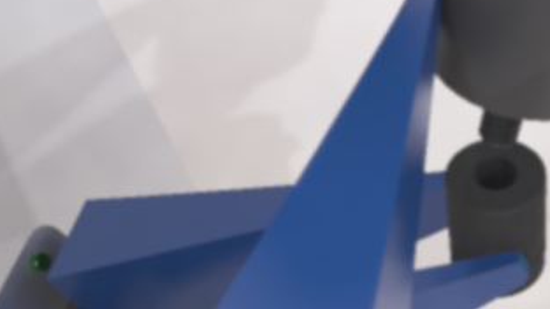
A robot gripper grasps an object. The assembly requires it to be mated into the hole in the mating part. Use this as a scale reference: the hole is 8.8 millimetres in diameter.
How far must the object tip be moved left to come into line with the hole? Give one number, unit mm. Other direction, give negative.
+1
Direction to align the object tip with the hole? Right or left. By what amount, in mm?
left, 1 mm
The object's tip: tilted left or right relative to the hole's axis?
left
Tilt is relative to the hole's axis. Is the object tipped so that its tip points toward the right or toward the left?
Its tip points toward the left.
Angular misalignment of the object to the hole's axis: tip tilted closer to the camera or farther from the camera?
closer
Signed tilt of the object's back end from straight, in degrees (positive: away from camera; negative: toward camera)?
+7°
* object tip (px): (497,135)
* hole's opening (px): (495,173)
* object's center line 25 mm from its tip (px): (527,23)
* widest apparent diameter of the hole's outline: 45 px
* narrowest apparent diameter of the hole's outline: 33 px
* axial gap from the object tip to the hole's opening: 12 mm
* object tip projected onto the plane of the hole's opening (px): (498,178)
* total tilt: 15 degrees
